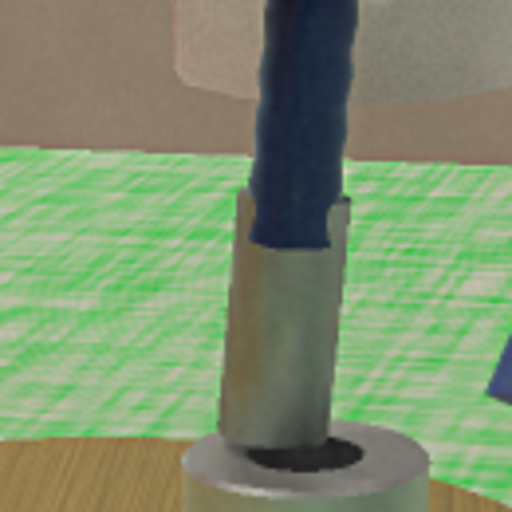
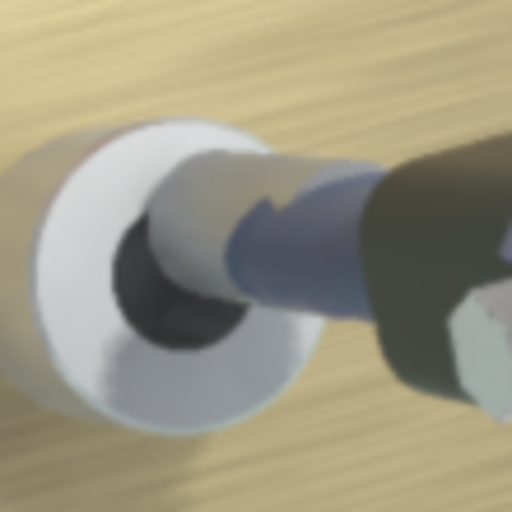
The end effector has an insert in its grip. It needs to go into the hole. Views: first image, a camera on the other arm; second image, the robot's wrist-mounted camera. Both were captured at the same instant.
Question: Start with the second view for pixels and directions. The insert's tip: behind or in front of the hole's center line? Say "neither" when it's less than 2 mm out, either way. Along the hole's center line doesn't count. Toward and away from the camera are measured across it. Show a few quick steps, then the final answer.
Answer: The second view: tip at (212, 222), hole at (184, 275)
The first view: tip at (272, 436), hole at (305, 453)
Let g be the gap along the axis, d the offset away from the second view's camera, and s the offset downward in the second view
s ≈ -2.9 mm
In the second view it looks 1.5 mm out along the axis: 0.3 g + 0.95 d + 0.03 s = 1.5
In the first view it looks 1.3 mm out along the axis: 0.95 g + 0.3 d - 0.09 s = 1.3
Solving: g = 0.6 mm, d = 1.5 mm
Answer: neither

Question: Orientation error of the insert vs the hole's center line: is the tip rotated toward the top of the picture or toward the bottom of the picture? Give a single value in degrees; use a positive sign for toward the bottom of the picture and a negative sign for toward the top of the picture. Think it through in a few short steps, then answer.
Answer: Tip at (212, 222)
30 mm back along its center line: (473, 257)
If it were straight, that would be at (418, 212)
The difference has a component of 46.0 px toward the bottom of the picture
At about 21.94 px/mm, that's 46.0 / 21.94 = 2.1 mm
Its back end leans asin(2.1 / 30) = 4° that way, so its tip points toward the top of the picture
Answer: -4

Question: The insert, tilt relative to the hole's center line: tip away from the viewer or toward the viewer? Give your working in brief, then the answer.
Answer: Tip at (212, 222)
30 mm back along its center line: (473, 257)
If it were straight, that would be at (418, 212)
The difference has a component of 57.1 px away from the viewer
At about 20.53 px/mm, that's 57.1 / 20.53 = 2.8 mm
Its back end leans asin(2.8 / 30) = 5° that way, so its tip points toward the viewer
Answer: toward

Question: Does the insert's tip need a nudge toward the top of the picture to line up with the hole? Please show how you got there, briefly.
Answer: Tip at (212, 222), hole at (184, 275)
Gap along the axis ≈ 0.6 mm
Pushed straight in, it lands at (209, 222)
Its miss has a component of 52.6 px toward the top of the picture
Scale that way ≈ 18.07 px/mm
Offset = 52.6 / 18.07 = 2.9 mm
Answer: no

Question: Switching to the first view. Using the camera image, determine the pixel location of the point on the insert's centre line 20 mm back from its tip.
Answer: (297, 161)

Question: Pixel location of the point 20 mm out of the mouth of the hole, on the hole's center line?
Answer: (305, 178)

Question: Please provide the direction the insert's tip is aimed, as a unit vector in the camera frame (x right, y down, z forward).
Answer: [-0.07, 0.96, 0.27]

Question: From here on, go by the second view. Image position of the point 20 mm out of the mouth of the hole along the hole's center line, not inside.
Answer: (307, 276)

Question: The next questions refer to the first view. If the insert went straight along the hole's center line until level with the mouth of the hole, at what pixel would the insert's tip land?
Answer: (272, 443)
